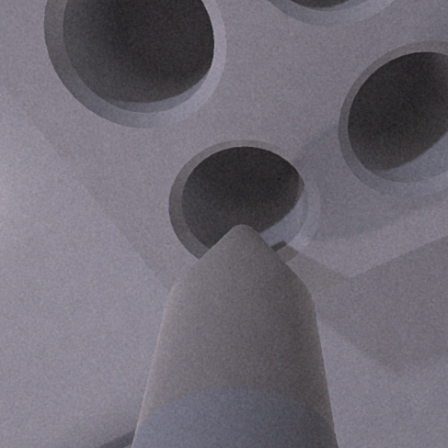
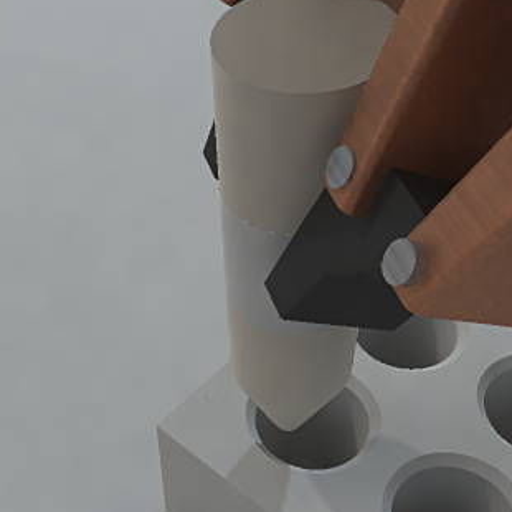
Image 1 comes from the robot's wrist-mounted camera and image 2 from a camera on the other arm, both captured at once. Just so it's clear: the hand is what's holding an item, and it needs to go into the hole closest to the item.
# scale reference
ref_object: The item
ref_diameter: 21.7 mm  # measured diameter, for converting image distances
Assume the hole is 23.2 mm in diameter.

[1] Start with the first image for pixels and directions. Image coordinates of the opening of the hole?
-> (245, 210)
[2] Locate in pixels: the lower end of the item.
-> (242, 236)
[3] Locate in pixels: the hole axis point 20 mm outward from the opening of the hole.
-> (243, 280)
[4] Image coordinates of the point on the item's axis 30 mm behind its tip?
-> (238, 378)
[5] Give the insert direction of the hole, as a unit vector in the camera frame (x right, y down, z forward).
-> [-0.03, -0.41, 0.91]
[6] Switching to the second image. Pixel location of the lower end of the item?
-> (288, 419)
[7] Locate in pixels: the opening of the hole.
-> (313, 415)
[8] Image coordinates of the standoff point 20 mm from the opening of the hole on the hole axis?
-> (325, 352)
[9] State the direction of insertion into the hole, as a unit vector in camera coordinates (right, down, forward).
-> [0.02, 0.56, 0.83]
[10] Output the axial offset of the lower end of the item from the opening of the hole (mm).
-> 0.3 mm
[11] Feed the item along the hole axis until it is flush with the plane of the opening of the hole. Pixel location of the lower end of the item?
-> (288, 420)
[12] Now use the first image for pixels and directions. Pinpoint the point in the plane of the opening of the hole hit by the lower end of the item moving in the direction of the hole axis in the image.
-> (242, 235)
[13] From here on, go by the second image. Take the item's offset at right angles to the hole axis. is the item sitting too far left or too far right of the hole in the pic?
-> too far left
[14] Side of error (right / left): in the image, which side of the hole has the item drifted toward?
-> Left
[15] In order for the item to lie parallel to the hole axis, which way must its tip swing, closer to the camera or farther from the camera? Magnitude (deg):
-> closer, 2°
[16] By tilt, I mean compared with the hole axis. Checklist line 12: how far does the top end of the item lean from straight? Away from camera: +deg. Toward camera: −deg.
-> -2°
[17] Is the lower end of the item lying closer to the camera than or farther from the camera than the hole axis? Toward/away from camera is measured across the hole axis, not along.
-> closer
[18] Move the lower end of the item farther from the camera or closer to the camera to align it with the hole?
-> farther
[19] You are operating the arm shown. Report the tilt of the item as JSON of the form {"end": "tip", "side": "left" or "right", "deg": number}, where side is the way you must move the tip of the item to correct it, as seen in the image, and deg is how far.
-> {"end": "tip", "side": "left", "deg": 3}
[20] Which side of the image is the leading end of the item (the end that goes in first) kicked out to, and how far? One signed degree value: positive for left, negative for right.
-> -3°
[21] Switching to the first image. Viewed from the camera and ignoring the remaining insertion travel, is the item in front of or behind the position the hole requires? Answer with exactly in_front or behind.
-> behind
